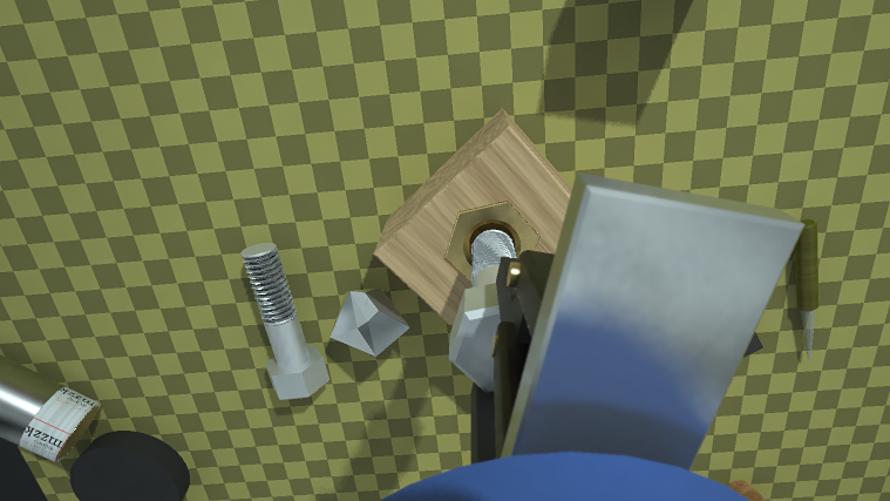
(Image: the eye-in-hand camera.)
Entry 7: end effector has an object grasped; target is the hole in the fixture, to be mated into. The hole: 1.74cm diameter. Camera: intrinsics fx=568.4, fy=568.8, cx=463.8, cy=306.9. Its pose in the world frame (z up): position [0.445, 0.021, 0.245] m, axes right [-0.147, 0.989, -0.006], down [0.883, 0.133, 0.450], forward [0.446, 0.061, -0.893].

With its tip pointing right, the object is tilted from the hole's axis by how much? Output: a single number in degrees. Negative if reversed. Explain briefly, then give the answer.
Tip at x=492, y=249
50 mm back along its center line: x=499, y=311
If it were straight, that would be at x=499, y=311
The difference has a component of 0.5 px left
At about 3.46 px/mm, that's 0.5 / 3.46 = 0.1 mm
Its rear end leans asin(0.1 / 50) = 0° that way
=> 0
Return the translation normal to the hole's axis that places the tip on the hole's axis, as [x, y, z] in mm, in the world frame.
[0.0, -0.2, 0.0]
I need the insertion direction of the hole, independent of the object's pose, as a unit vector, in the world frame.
[0.00, 0.00, -1.00]
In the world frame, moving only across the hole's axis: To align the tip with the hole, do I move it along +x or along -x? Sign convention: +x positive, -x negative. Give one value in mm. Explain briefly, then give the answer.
Move right ≈ -0.2 mm, along [-0.27, 0.96, 0.00]
Move farther from the camera ≈ -0.1 mm, along [0.96, 0.27, 0.00]
x: -0.2 × -0.27 + -0.1 × 0.96 = 0.0 mm
=> 0.0
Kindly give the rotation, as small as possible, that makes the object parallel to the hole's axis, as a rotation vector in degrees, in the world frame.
[0, 0, 0]
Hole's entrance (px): x=492, y=247
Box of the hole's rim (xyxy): [468, 225, 515, 268]
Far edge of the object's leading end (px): x=494, y=267
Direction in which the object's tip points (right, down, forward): [0.01, -0.45, 0.89]
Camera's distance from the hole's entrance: 21.2 cm
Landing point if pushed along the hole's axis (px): x=492, y=247
